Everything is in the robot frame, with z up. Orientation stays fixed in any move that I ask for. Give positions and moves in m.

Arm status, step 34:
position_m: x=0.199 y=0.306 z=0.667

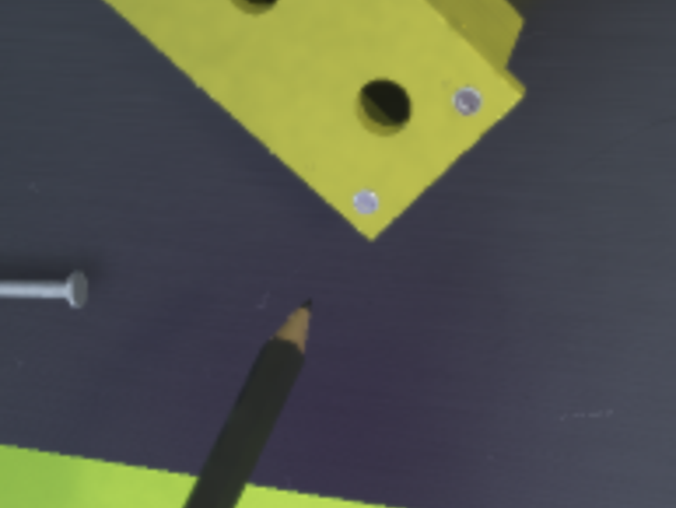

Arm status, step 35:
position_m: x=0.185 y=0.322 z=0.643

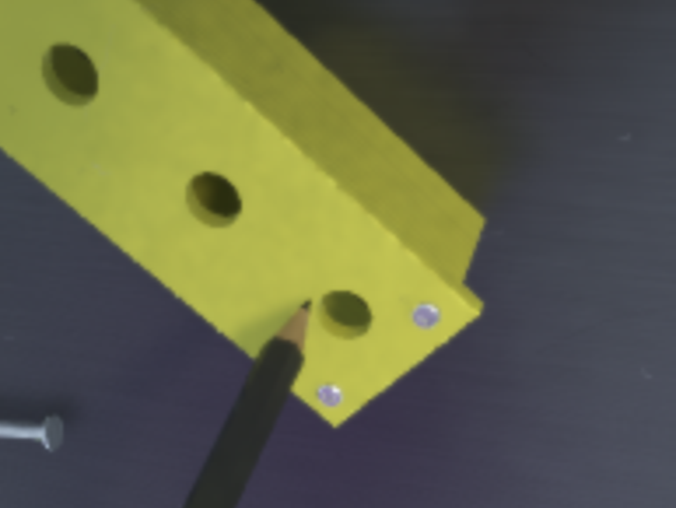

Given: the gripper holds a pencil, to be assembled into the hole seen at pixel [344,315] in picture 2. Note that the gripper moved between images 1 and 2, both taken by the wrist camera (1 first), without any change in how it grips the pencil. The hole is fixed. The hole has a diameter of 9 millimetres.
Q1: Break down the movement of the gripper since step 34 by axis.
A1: x=-0.014 y=0.016 z=-0.024

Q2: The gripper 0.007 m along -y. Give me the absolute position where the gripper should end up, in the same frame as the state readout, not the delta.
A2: x=0.185 y=0.315 z=0.643

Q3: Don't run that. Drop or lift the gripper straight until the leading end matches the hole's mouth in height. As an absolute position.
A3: x=0.185 y=0.322 z=0.642
